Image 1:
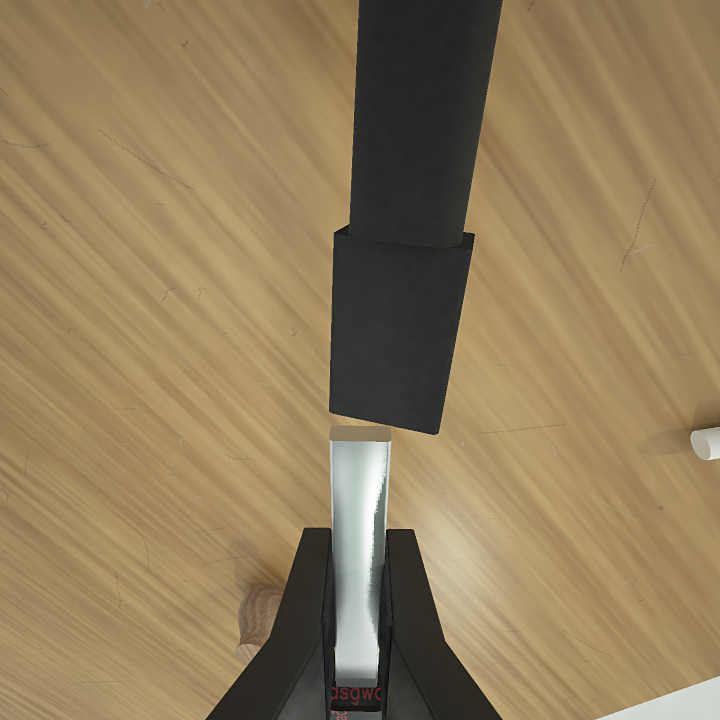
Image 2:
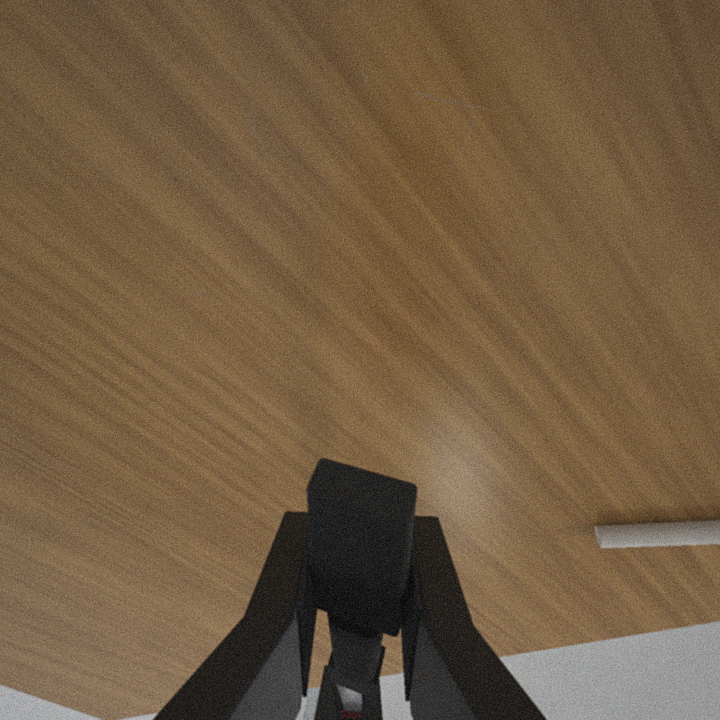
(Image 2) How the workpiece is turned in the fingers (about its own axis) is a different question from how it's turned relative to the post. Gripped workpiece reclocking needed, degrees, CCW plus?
+16°

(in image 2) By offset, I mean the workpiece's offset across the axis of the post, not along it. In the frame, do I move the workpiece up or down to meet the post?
up

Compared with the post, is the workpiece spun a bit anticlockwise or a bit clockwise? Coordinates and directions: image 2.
clockwise

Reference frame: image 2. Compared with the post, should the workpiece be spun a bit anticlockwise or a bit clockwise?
anticlockwise

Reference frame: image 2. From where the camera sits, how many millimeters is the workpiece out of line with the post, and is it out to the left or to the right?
3.1 mm, to the right

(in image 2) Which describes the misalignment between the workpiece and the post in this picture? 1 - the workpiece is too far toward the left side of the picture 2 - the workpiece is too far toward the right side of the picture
2

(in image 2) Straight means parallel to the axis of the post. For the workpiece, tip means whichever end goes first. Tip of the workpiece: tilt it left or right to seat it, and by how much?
Right by 3°

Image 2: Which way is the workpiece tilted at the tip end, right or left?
Left

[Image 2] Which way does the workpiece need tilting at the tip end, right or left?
Right
